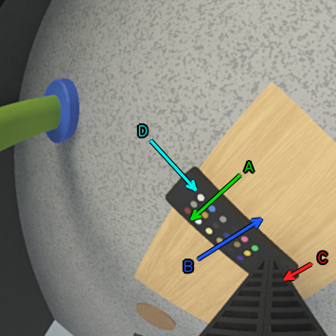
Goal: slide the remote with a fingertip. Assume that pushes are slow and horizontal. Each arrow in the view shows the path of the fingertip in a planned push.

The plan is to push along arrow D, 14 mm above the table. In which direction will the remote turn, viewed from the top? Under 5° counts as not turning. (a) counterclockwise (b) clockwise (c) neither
c
